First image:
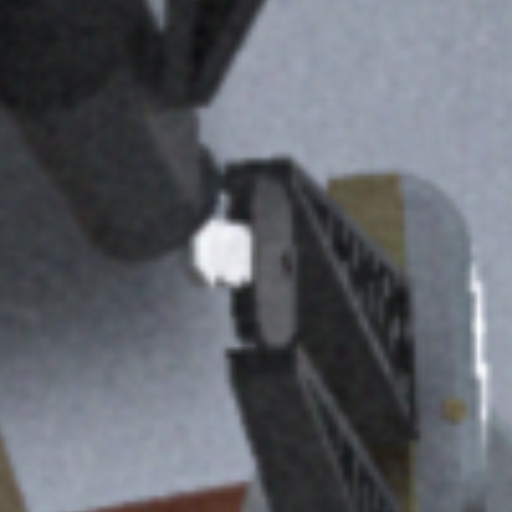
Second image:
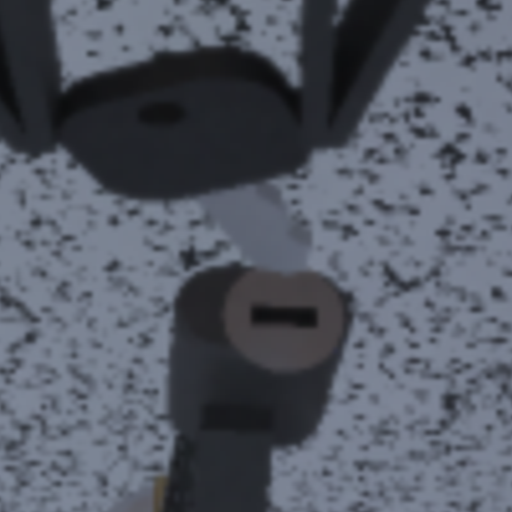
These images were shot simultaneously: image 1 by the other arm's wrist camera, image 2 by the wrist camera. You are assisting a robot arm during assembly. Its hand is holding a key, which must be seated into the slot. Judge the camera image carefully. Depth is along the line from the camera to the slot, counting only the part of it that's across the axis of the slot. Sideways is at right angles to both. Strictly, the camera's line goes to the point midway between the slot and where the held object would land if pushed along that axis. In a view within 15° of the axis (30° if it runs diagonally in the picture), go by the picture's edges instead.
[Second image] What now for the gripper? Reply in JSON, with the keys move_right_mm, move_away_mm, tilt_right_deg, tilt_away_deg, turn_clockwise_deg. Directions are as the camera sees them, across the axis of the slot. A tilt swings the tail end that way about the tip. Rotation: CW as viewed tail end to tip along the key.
{"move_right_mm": 0.0, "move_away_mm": 0.1, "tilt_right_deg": 22, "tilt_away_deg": 10, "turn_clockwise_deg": 5}
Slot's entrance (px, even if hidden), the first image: [151, 192]
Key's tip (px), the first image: [186, 254]
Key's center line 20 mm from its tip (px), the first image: [238, 260]
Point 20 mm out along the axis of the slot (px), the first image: [201, 285]
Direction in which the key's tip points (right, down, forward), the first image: [-0.30, 0.17, -0.94]
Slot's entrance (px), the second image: [284, 316]
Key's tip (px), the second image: [297, 262]
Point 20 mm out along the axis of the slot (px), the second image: [305, 227]
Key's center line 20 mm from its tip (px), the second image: [229, 180]
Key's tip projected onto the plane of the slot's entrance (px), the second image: [284, 317]
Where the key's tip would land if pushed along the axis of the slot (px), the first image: [153, 192]

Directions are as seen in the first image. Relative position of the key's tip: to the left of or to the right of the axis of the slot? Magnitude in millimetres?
0 mm

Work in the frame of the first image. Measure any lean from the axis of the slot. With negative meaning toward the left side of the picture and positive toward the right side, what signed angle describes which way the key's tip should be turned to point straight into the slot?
+14°

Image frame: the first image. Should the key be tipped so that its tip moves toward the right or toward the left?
Its tip should move toward the right.
